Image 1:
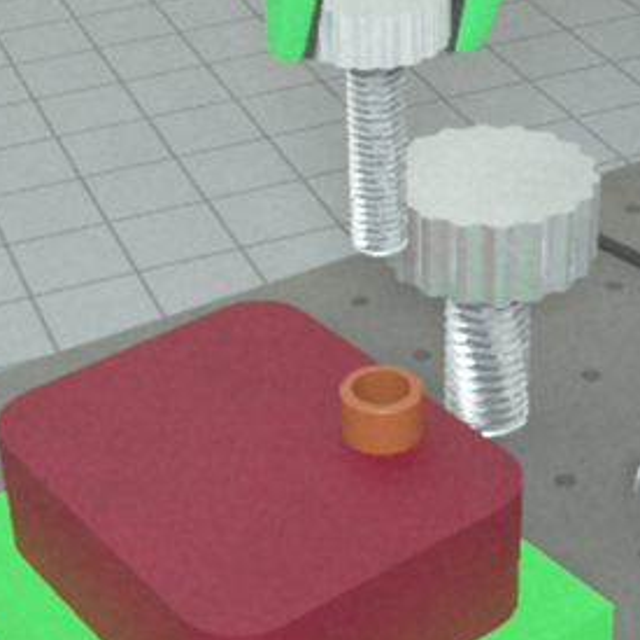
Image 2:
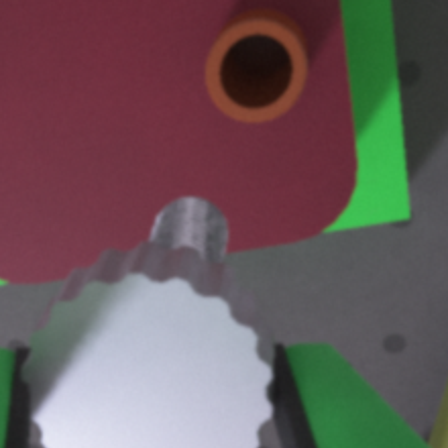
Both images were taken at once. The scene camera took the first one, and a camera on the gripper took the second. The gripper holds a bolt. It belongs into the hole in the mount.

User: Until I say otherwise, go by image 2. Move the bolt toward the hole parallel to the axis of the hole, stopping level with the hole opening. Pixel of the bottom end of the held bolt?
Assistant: [214, 151]
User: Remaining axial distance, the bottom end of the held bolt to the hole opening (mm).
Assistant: 40 mm
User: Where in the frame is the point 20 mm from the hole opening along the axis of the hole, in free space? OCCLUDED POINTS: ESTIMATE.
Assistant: [249, 100]
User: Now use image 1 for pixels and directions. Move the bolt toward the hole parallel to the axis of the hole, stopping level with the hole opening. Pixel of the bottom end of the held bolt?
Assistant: [384, 431]
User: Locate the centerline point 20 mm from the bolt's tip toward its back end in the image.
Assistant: [377, 139]
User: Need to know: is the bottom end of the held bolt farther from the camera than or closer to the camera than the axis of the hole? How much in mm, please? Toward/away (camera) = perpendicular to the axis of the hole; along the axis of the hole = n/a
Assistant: 14 mm closer
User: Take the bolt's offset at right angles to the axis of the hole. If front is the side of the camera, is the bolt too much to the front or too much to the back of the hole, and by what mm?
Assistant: Too much to the front, 14 mm.
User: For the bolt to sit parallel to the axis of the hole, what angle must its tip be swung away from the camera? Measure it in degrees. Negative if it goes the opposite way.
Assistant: 0
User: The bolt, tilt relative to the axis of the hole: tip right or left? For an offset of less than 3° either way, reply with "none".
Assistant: none
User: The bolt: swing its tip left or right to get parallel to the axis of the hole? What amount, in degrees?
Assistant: 0°
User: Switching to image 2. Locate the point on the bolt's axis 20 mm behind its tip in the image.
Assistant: [174, 287]
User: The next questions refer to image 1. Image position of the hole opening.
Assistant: [381, 387]
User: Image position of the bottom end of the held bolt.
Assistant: [379, 242]
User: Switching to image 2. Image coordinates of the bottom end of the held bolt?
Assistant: [191, 231]
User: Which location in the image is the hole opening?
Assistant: [255, 72]
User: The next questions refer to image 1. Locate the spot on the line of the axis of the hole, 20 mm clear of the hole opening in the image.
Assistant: [379, 299]
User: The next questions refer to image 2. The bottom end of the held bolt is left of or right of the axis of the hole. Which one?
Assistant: Left
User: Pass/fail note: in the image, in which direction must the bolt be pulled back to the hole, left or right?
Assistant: Right
